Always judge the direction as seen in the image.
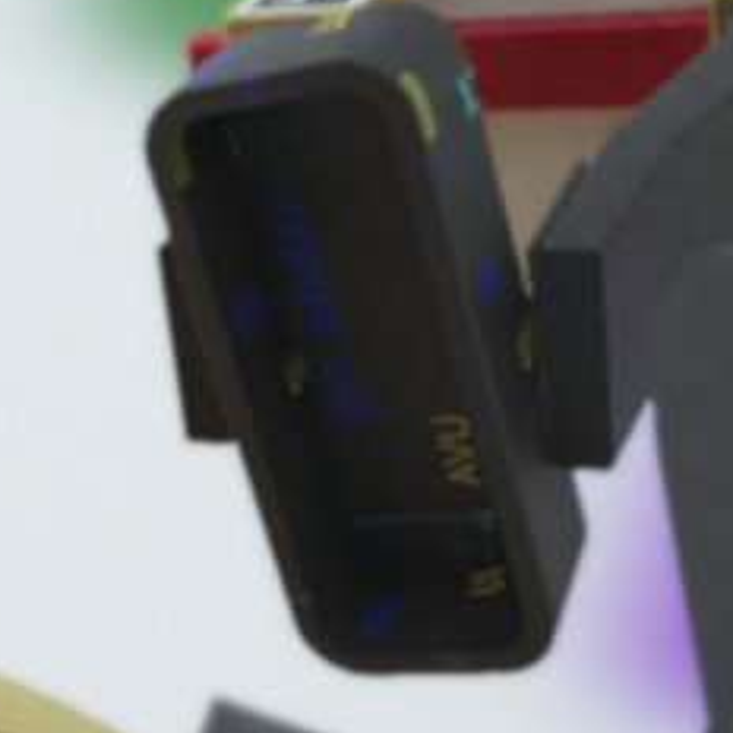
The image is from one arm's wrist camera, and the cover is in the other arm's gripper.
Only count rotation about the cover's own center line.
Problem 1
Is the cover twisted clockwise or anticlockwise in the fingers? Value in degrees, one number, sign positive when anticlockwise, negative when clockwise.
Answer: +9
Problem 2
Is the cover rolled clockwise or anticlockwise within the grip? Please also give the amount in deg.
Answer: 9° anticlockwise
